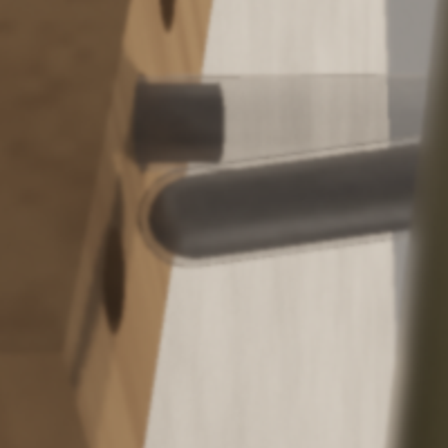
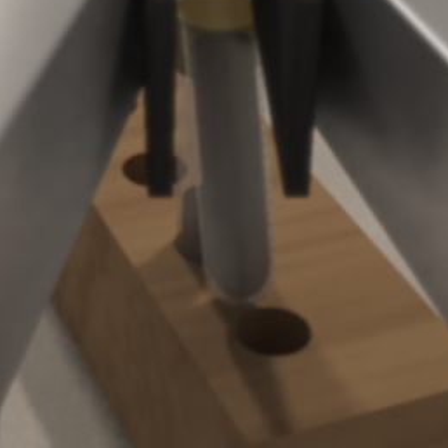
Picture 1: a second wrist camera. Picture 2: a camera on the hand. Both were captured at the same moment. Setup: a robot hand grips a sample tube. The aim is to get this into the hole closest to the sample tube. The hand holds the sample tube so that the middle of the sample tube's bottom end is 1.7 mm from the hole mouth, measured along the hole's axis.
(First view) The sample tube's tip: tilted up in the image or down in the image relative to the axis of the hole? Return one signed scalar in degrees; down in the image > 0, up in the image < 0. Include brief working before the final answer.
Tip at (139, 225)
20 mm back along its center line: (388, 190)
If it were straight, that would be at (390, 222)
The difference has a component of 33.0 px up in the image
At about 12.52 px/mm, that's 33.0 / 12.52 = 2.6 mm
Its rear end leans asin(2.6 / 20) = 7° that way, so its tip points down in the image
Answer: 7

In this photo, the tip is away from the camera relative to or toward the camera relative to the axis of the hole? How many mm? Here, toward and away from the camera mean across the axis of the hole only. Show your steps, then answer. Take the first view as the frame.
The first view: tip at (139, 225), hole at (114, 280)
The second view: tip at (243, 299), hole at (273, 331)
Let g be the gap along the axis, d the offset away from the first view's camera, and s the offset downward in the first view
s ≈ -4.4 mm
In the first view it looks 1.9 mm out along the axis: 0.98 g + 0.2 d = 1.9
In the second view it looks 3.2 mm out along the axis: 0.78 g + 0.58 d - 0.22 s = 3.2
Solving: g = 1.6 mm, d = 1.7 mm
Answer: 1.7 mm away

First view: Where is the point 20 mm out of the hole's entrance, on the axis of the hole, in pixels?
(368, 278)

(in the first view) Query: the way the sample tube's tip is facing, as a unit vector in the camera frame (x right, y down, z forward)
[-0.99, 0.14, -0.03]

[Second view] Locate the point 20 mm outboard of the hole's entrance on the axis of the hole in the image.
(281, 180)

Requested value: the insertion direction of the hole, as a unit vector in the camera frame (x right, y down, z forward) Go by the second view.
[0.00, 0.90, 0.44]

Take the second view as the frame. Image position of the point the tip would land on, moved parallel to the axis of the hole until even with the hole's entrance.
(242, 311)

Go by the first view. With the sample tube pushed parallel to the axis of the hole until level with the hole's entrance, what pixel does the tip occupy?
(118, 225)

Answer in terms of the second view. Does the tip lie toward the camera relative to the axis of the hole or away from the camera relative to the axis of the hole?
away

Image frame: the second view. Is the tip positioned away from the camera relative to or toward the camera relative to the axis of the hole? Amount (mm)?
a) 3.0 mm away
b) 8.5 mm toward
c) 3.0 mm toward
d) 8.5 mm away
a
